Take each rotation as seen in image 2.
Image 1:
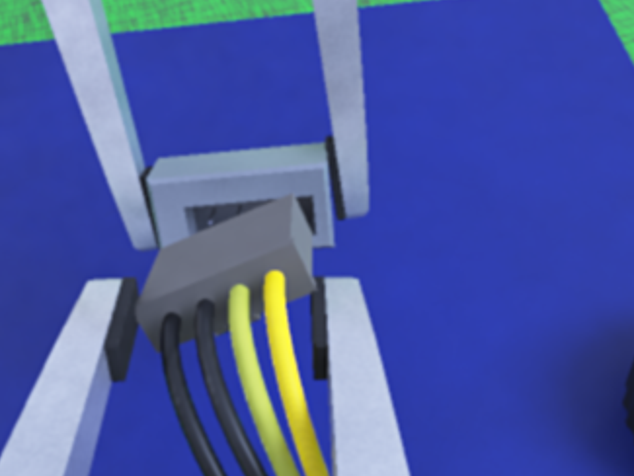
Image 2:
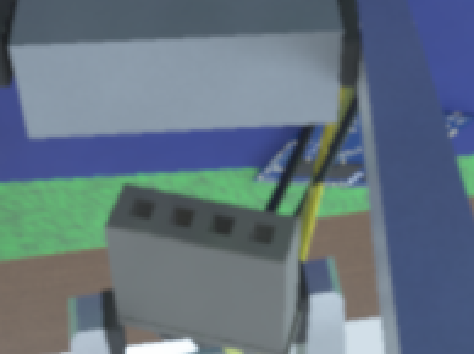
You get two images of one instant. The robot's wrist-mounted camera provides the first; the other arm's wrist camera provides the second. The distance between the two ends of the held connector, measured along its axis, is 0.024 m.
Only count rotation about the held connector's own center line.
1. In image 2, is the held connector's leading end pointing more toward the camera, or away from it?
Toward

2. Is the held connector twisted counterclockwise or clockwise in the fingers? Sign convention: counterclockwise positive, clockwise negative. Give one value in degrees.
-23.7
